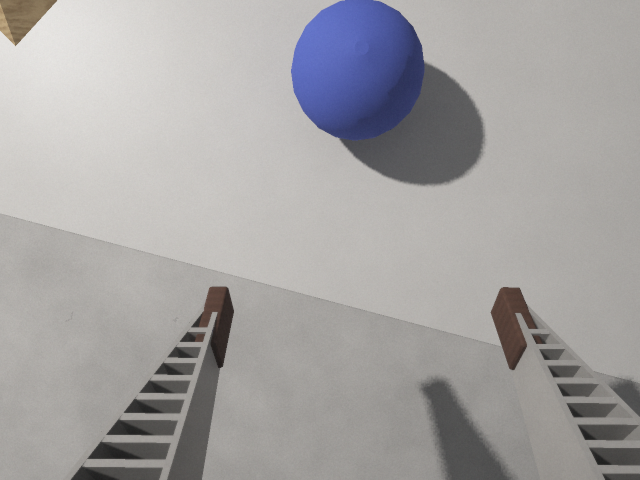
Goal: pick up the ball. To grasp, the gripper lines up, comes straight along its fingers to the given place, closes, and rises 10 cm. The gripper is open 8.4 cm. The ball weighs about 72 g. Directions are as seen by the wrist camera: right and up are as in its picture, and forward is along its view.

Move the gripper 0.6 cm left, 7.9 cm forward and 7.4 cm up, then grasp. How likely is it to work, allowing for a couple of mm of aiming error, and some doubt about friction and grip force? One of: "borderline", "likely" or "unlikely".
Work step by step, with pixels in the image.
Open fingertips: (252, 131) and (419, 130)
Their height above the table: 1.8 cm
Way in: clear.
The fingers overlap it by 1.6 cm from their tips.
They only catch its edge, so the first finger pushes it aside.
Answer: unlikely
